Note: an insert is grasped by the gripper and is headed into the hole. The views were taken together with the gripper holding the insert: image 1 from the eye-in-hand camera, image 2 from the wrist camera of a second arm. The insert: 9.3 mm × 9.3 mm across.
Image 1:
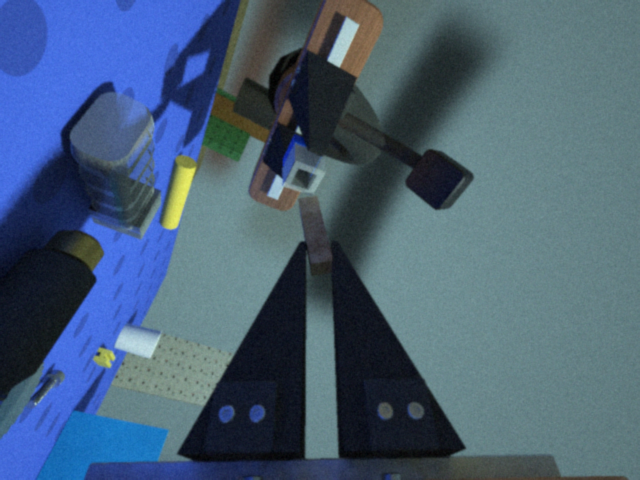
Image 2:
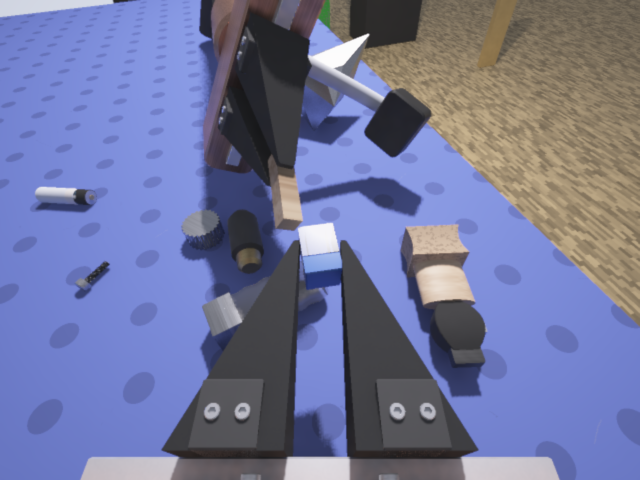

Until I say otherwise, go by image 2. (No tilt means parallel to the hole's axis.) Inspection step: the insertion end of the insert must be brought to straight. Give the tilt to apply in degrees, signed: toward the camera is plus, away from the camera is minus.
7°
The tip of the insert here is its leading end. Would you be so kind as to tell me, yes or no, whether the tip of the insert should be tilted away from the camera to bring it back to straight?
No
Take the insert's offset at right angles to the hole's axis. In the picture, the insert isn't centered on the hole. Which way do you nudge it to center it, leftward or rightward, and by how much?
Rightward, 11 mm
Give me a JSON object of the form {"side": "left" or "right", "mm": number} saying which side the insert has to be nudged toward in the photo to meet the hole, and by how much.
{"side": "right", "mm": 11}
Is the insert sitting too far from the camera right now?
No
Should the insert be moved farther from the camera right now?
Yes
